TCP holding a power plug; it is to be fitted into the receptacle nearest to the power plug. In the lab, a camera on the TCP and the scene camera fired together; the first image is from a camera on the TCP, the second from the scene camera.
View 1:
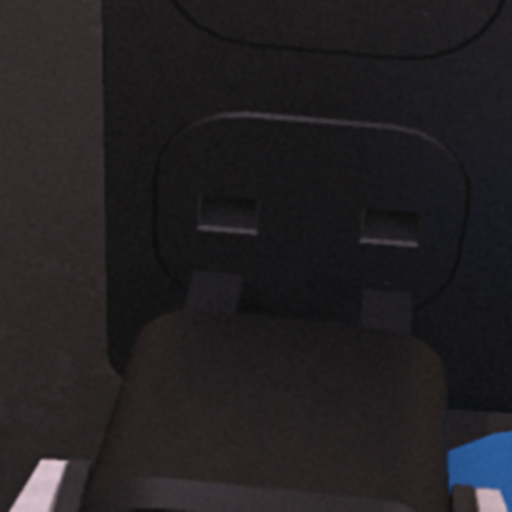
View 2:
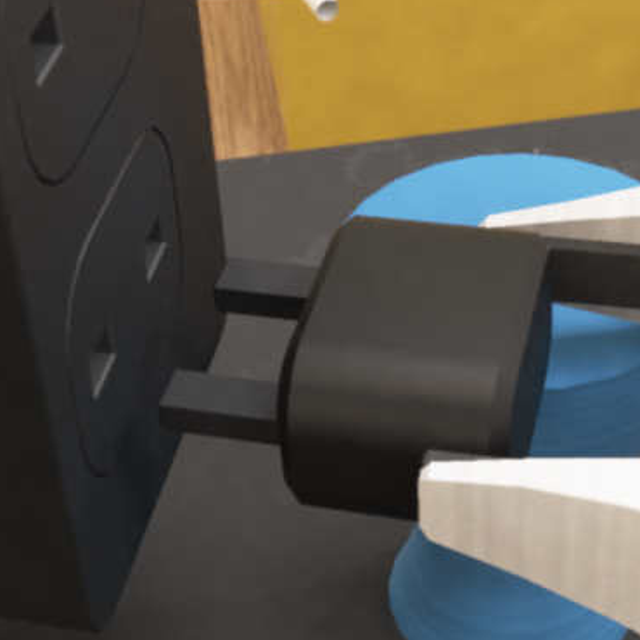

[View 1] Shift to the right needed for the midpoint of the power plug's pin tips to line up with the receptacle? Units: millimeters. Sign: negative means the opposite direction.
0.3
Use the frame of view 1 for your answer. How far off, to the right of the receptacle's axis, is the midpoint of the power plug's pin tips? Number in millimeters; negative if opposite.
-0.3
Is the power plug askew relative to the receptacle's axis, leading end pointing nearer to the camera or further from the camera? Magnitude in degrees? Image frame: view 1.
Further, 1°
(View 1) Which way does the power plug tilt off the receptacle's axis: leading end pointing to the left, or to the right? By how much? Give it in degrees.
Right, 2°
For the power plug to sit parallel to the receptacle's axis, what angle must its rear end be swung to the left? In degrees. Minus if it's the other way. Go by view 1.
-2
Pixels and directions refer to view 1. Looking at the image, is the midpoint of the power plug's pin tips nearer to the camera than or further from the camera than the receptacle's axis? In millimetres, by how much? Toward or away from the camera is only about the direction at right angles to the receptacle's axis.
Further, 5.3 mm
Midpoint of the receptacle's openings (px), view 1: x=310, y=221
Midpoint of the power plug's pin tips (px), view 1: x=302, y=291
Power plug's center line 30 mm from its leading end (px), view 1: x=274, y=486
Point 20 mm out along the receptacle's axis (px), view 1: x=301, y=331
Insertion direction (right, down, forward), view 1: [-0.02, -0.48, 0.88]
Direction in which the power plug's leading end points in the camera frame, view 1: [0.02, -0.46, 0.89]
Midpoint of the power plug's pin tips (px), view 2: x=194, y=339
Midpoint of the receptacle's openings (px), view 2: x=129, y=299
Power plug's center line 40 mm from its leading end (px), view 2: x=519, y=379
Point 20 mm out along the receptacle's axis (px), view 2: x=288, y=315
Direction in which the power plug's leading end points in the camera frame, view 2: [-0.95, -0.10, 0.30]
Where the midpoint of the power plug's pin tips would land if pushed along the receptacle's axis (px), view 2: x=134, y=332
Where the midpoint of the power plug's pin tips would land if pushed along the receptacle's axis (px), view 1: x=305, y=251
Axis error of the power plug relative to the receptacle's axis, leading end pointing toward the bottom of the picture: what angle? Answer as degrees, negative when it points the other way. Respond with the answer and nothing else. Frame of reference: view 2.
-1
